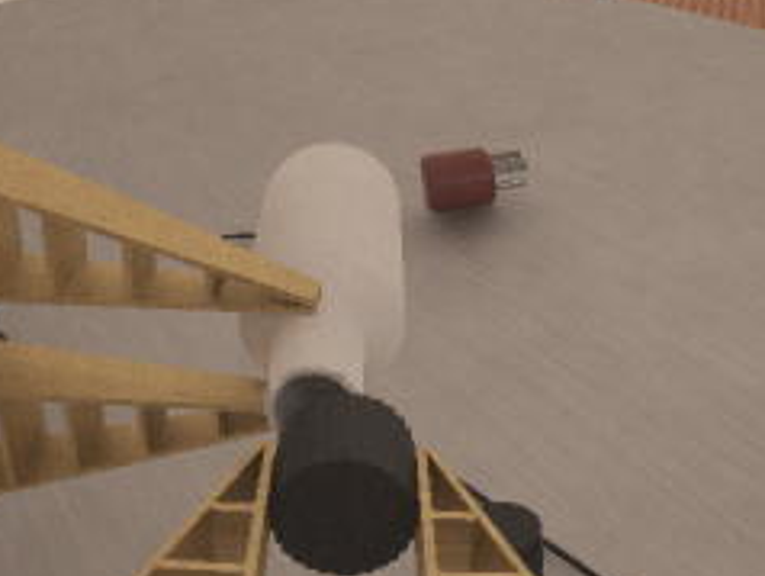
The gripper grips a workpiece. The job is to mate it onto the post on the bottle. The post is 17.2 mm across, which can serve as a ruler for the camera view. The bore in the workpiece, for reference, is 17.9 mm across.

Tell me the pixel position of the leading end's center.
(345, 450)
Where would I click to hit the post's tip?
(313, 408)
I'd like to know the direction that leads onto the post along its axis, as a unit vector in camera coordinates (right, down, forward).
[-0.01, -0.49, 0.87]
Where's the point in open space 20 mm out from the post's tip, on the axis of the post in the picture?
(307, 476)
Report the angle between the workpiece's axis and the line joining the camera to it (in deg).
35
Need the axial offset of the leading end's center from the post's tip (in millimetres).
11.9
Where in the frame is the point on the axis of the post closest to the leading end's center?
(310, 447)
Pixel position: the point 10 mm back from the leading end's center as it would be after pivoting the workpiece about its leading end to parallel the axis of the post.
(344, 486)
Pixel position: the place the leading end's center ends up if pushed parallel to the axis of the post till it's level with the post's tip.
(347, 411)
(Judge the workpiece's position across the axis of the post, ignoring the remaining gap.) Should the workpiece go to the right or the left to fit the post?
It should go to the left.
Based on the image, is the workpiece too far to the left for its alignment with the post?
No
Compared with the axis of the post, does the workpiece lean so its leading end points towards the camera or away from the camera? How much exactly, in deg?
0°
